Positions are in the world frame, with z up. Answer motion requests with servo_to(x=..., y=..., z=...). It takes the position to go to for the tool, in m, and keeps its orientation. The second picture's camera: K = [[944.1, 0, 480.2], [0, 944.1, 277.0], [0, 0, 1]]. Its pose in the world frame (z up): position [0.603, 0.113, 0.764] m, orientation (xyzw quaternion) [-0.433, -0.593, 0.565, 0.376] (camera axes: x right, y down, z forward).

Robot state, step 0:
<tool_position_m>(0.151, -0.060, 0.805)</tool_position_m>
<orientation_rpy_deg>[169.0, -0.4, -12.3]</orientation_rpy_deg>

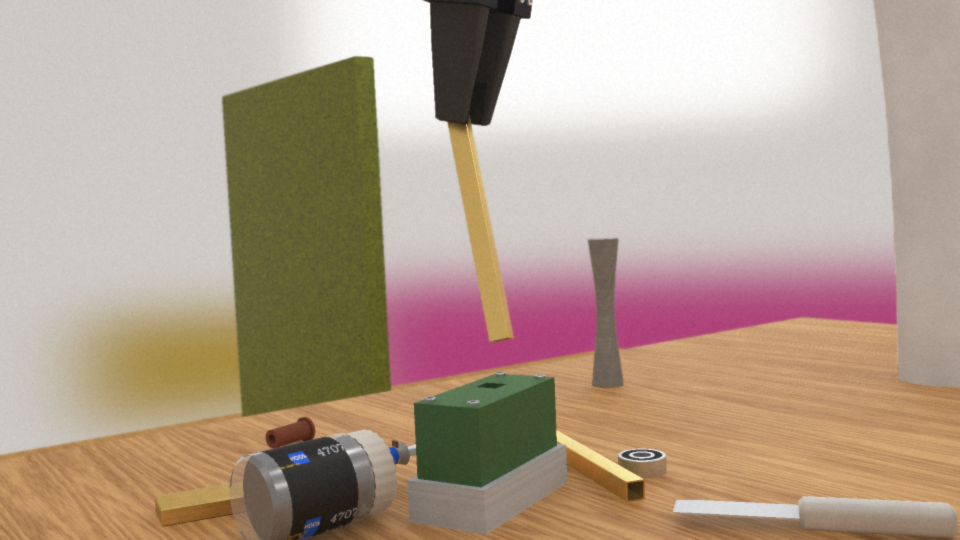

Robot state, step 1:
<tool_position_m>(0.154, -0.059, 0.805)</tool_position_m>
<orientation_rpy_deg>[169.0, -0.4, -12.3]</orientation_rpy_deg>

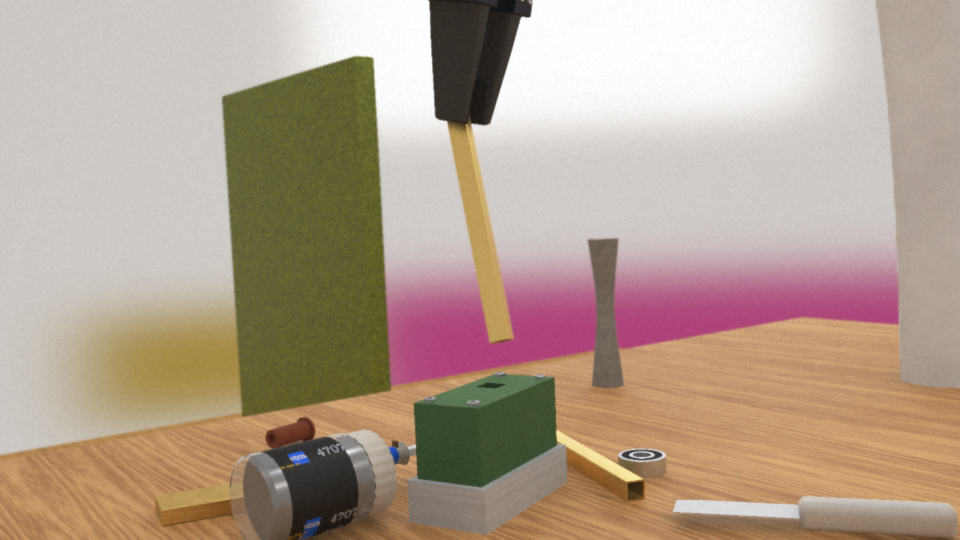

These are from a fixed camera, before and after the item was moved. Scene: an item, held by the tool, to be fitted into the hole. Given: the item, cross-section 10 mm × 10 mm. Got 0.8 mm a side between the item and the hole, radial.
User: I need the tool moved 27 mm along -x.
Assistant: servo_to(x=0.127, y=-0.059, z=0.805)
